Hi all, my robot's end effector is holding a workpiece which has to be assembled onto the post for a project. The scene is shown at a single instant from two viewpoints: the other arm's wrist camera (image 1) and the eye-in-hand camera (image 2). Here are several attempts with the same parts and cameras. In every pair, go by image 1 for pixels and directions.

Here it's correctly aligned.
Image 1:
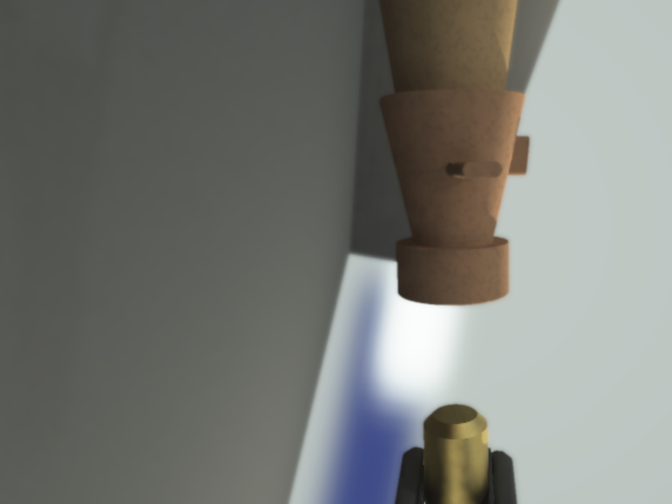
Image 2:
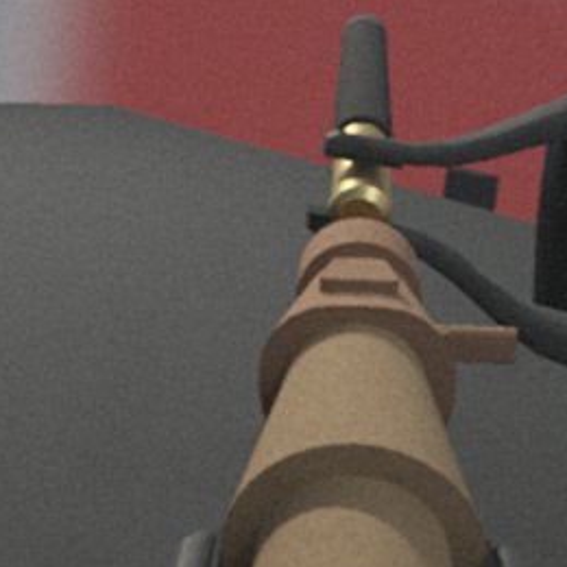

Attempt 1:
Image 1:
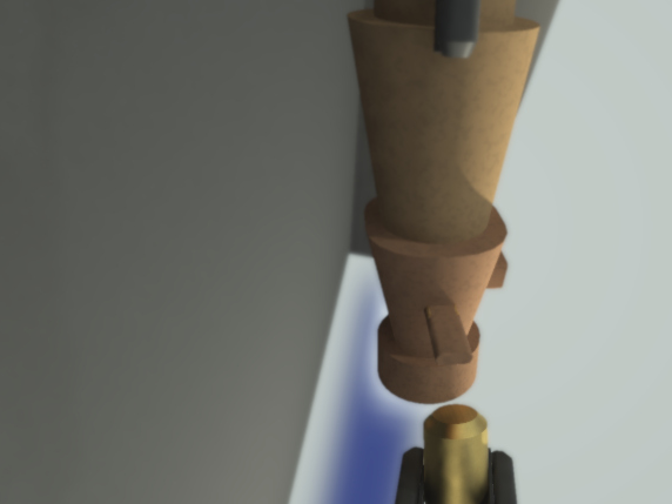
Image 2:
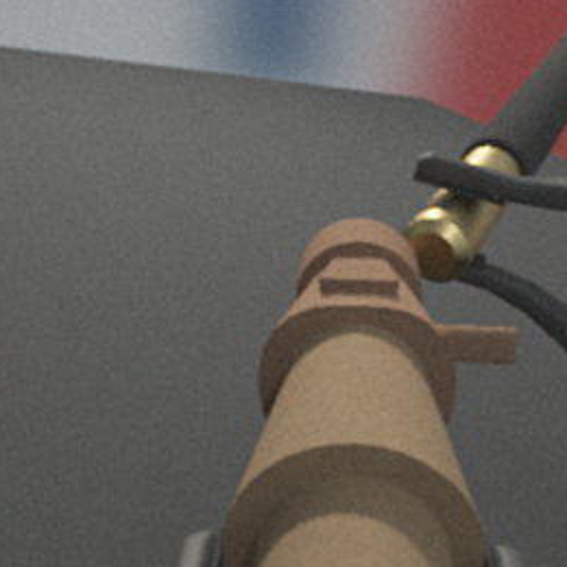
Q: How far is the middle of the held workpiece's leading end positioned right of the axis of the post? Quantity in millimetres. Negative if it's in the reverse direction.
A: -5.2
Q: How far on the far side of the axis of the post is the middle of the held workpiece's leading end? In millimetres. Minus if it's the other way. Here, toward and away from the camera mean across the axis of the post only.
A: 10.3
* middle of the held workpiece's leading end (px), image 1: [427, 368]

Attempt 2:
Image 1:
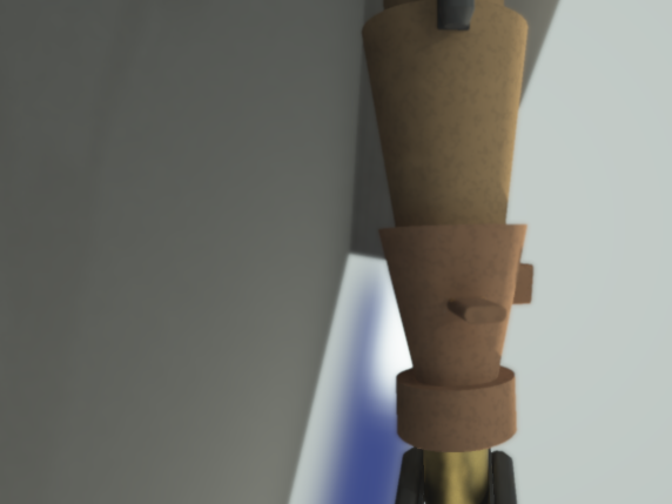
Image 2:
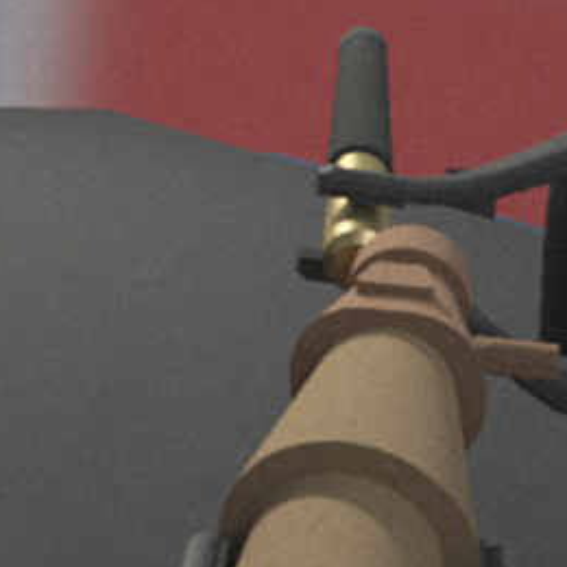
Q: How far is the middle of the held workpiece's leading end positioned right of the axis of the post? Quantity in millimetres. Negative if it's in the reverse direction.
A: 0.3
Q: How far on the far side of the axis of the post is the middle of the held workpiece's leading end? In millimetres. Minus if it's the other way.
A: -9.3
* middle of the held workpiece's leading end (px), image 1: [456, 430]

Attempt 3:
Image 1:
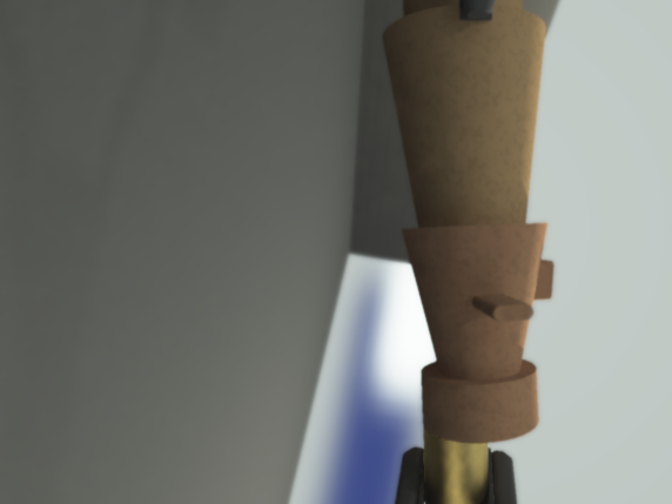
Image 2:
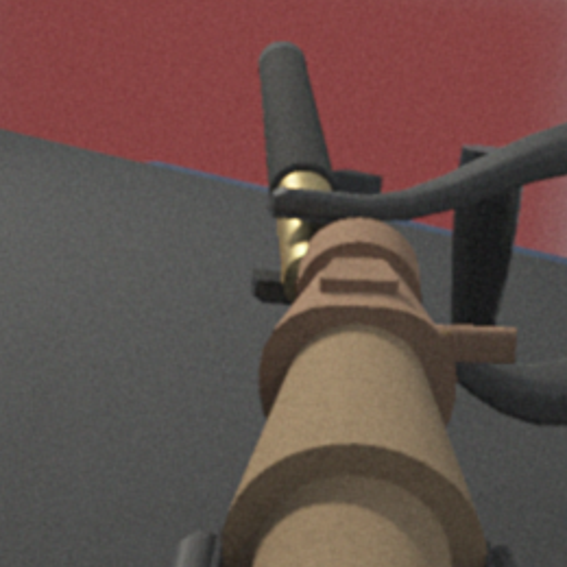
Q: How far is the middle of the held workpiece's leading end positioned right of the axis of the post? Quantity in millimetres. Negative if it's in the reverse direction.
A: 4.5
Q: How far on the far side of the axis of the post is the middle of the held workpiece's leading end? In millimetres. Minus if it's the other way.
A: -5.9
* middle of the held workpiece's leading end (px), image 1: [480, 421]

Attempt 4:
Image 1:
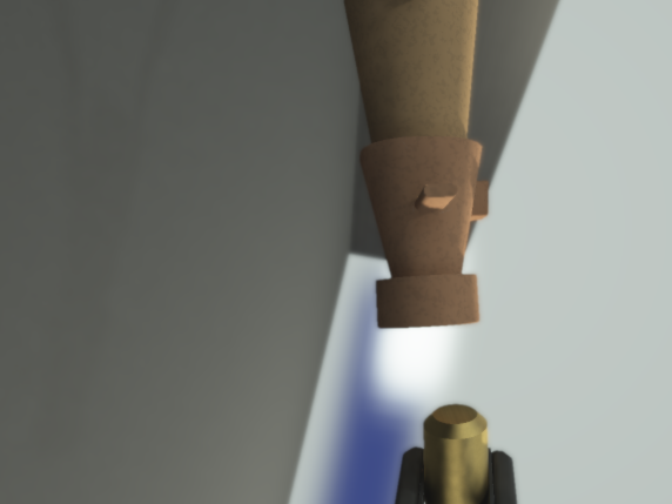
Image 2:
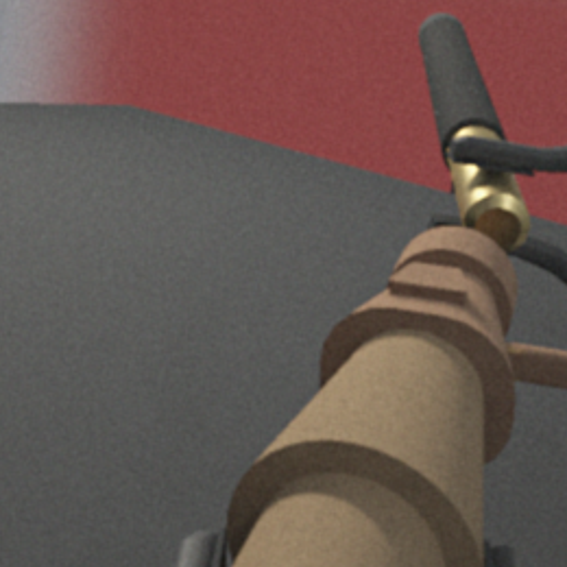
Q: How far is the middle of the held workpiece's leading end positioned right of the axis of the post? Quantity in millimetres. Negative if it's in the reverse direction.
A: -4.6
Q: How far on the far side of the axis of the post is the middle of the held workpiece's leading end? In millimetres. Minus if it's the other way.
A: 7.6
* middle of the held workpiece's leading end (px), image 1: [428, 325]

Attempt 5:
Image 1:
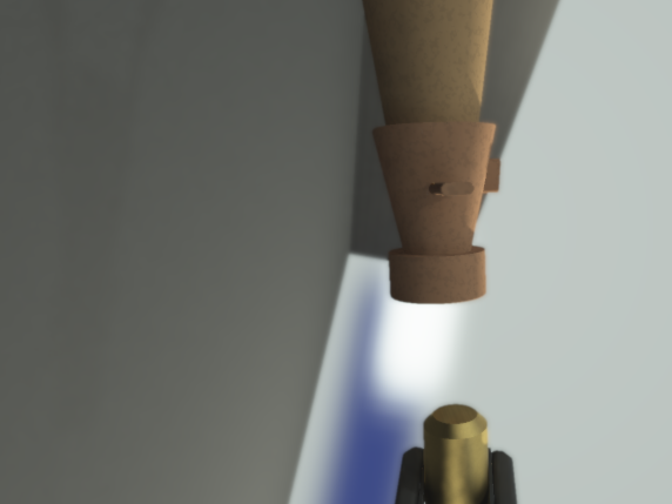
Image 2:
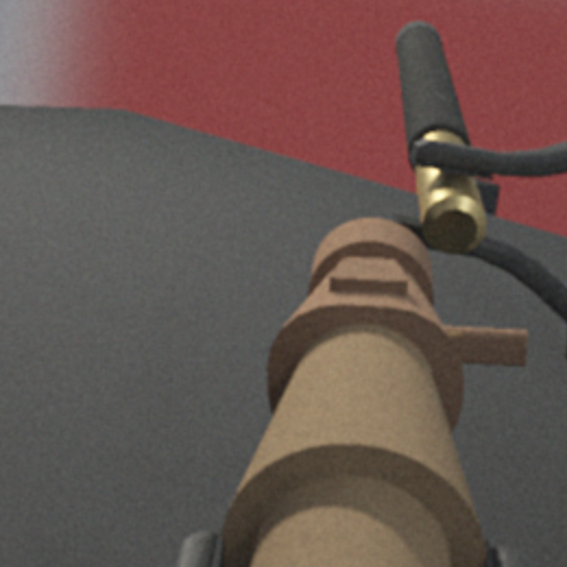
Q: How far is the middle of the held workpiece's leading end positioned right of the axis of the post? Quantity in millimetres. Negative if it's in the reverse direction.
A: -2.8
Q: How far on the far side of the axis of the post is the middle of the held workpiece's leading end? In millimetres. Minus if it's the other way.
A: 14.9
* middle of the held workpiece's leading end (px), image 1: [438, 294]
